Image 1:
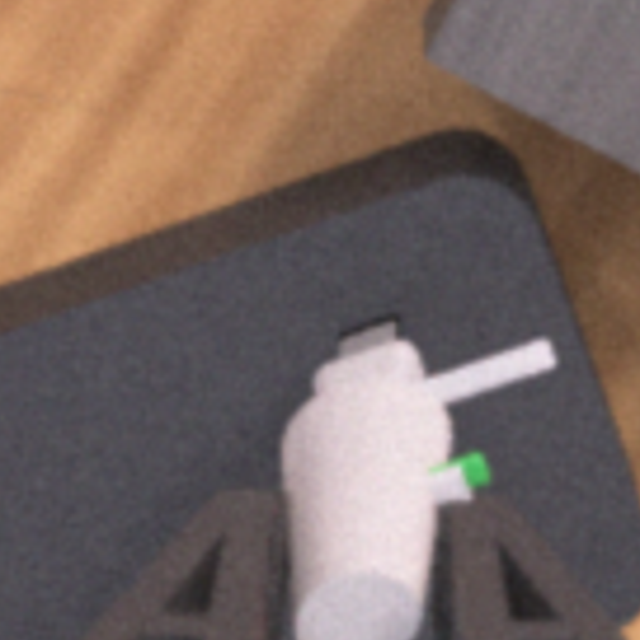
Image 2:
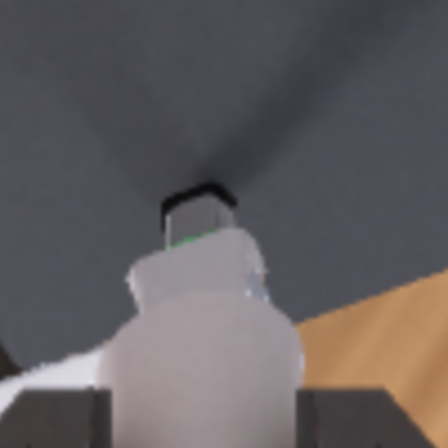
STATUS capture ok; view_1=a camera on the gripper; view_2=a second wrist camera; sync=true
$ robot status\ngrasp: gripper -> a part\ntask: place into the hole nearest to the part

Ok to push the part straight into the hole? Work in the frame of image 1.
Yes. It's lined up and straight, so guide it straight in.
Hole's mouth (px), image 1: [371, 336]
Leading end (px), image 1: [371, 336]
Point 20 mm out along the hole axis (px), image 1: [368, 418]
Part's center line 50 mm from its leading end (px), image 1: [359, 587]
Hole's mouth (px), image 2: [195, 205]
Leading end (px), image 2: [195, 207]
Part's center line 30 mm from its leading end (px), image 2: [200, 410]
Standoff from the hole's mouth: 0.2 mm
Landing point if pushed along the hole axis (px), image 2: [195, 206]
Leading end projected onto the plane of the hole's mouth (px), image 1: [371, 335]
